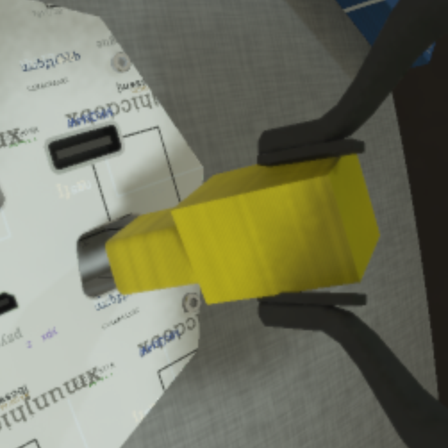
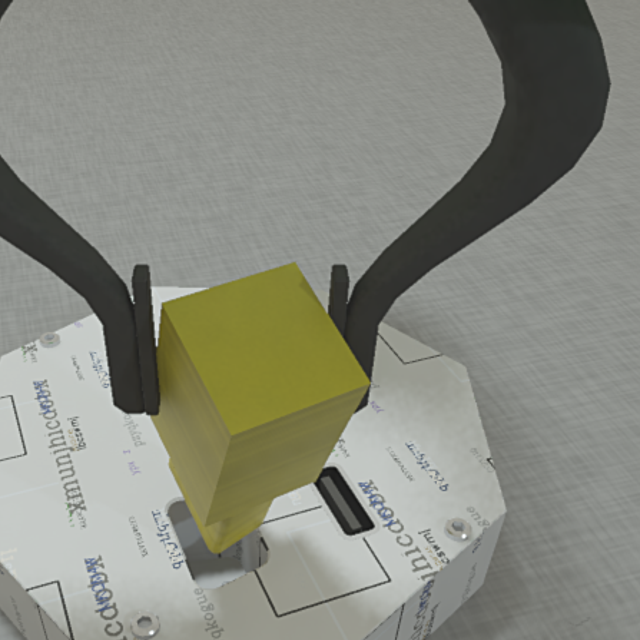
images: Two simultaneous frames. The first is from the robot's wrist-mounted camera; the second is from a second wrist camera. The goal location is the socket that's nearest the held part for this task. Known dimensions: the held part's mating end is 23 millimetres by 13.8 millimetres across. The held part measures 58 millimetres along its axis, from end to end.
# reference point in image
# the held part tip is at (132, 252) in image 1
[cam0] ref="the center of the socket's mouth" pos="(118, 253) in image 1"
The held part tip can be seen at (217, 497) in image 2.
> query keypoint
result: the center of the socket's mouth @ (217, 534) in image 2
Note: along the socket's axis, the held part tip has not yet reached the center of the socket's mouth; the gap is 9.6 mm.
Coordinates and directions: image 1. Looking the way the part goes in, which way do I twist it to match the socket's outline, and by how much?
Clockwise, 7°
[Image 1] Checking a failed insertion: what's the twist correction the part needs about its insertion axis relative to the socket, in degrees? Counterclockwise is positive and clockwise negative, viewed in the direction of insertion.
-7°
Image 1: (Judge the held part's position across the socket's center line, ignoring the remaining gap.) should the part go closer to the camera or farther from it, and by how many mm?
farther from the camera, 2 mm
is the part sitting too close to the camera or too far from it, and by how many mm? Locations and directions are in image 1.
too close to the camera, 2 mm
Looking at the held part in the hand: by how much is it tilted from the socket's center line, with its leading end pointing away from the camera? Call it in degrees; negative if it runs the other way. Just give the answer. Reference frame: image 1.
-21
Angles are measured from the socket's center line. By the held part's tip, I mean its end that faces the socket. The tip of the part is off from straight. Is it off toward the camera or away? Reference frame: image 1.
toward
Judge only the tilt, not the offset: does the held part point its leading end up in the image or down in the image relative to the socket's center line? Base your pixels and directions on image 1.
down
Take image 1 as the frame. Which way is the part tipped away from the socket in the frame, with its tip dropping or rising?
dropping
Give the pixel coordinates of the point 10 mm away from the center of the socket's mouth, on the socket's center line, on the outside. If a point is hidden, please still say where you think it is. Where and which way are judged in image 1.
(139, 252)
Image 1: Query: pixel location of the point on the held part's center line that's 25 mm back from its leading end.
(218, 235)
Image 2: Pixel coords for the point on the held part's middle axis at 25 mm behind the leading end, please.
(233, 444)
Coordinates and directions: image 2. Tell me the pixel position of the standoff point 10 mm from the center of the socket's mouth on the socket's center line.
(216, 502)
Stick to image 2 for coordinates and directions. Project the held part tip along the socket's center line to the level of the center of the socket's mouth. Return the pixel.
(218, 527)
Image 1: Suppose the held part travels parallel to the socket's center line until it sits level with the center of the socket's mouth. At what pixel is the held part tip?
(112, 253)
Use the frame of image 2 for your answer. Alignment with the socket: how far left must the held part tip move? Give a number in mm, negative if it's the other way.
0
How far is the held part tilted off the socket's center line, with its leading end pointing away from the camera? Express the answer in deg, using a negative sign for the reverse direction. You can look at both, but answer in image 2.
21
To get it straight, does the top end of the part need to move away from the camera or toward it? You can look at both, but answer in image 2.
Away
